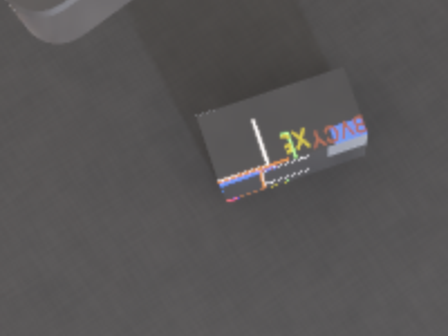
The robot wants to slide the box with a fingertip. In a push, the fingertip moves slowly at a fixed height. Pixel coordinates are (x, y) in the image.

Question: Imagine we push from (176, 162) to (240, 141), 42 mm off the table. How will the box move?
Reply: It slides along with almost no turn.
